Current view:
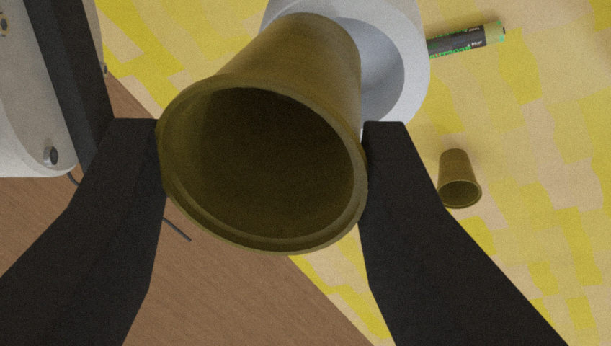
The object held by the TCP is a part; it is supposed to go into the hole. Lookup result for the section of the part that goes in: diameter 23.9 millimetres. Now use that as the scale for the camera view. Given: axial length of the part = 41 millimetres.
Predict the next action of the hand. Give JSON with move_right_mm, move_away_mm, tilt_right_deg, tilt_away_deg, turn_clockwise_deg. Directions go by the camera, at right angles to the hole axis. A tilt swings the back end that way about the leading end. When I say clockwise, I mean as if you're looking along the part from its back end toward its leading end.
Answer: {"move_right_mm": 7.4, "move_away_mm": 4.4, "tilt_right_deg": 8, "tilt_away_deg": 0, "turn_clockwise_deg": 0}
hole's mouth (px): (338, 78)
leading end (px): (307, 63)
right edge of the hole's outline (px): (403, 85)
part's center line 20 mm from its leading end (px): (286, 111)
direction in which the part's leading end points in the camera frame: [0.21, -0.61, 0.76]
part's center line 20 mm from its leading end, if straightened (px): (300, 113)
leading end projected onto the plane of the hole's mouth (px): (308, 58)
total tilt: 8°
